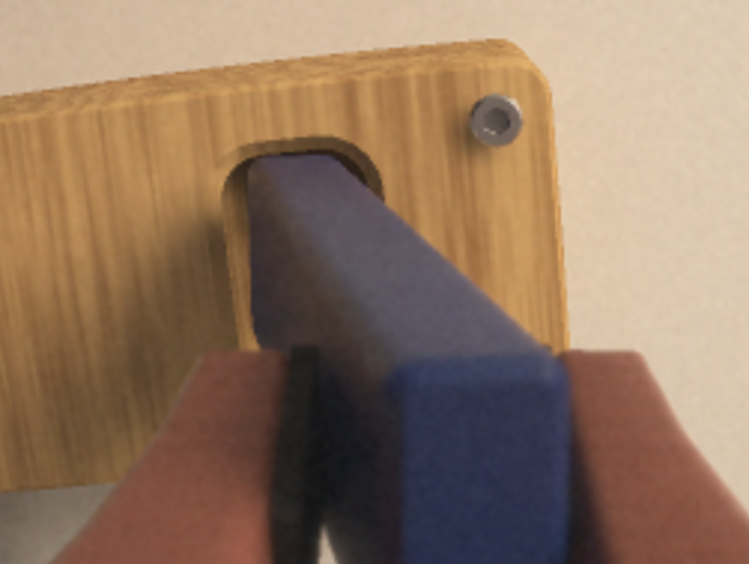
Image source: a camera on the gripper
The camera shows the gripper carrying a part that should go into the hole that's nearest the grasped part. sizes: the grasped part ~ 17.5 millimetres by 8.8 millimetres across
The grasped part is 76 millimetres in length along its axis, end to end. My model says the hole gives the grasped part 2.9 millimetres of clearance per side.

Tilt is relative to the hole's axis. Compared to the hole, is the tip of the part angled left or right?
Left.
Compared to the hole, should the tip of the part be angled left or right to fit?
Right.
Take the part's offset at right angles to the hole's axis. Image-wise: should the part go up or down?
Down
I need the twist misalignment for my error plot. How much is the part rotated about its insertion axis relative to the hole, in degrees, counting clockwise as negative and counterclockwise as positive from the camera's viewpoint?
-5.4°
